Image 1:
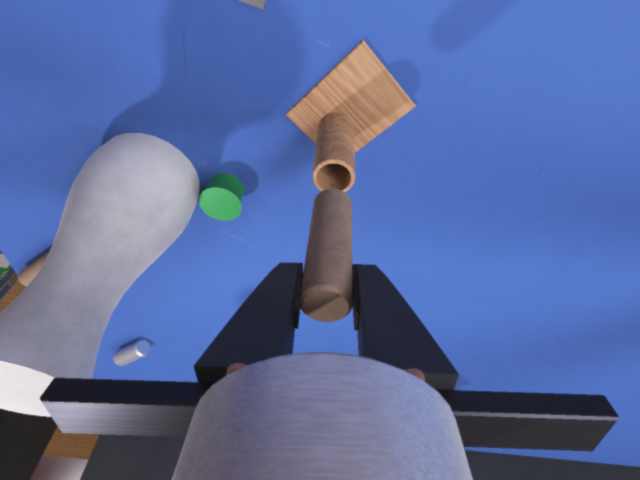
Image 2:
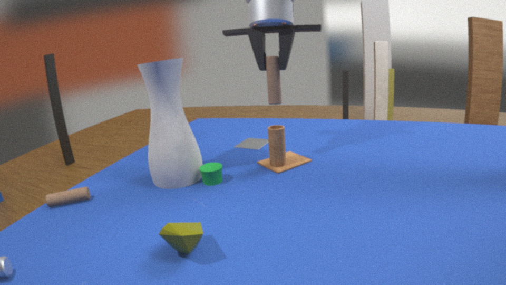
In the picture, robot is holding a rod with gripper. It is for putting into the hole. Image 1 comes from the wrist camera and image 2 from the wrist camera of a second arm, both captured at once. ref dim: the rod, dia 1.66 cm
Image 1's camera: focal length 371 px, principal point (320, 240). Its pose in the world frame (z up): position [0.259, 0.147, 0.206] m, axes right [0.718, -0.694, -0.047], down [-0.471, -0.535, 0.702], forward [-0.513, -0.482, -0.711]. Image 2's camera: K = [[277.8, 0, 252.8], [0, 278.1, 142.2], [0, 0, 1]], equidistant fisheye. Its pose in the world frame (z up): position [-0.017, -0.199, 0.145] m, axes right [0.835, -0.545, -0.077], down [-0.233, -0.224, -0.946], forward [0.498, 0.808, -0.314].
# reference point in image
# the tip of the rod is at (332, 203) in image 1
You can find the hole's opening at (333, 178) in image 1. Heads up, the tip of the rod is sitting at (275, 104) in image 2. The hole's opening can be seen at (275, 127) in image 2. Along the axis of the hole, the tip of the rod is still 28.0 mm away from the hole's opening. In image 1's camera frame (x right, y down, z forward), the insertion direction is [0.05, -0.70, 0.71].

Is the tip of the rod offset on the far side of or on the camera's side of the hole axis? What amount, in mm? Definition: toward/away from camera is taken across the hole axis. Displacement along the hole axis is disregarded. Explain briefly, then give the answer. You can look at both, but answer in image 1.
Image 1: tip at (332, 203), hole at (333, 178)
Image 2: tip at (275, 104), hole at (275, 127)
Let g be the gap along the axis, d the offset away from image 1's camera, and s the offset to the right in image 1
s ≈ -0.1 mm
In image 1 it looks 11.0 mm out along the axis: 0.58 g + 0.82 d = 11.0
In image 2 it looks 28.6 mm out along the axis: 0.96 g - 0.26 d - 0.03 s = 28.6
Solving: g = 28.0 mm, d = -6.4 mm
=> camera's side, 6.4 mm
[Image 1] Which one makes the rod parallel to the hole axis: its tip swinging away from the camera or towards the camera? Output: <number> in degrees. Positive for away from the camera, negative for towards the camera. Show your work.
If it were straight, the rod would be seen about 39° from end-on
It's seen about 32° from end-on
Its back end leans 39 - 32 = 7° towards the camera, so its tip points away from the camera
=> -7
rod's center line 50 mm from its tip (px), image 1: (327, 285)
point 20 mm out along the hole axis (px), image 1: (332, 203)
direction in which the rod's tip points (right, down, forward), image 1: [0.06, -0.61, 0.79]
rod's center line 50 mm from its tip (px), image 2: (272, 64)
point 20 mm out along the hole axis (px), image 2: (275, 111)
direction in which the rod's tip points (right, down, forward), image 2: [0.07, 0.98, 0.19]
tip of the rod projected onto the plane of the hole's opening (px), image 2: (276, 125)
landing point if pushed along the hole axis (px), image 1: (333, 167)
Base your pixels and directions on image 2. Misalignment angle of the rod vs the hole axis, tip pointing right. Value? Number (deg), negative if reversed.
0
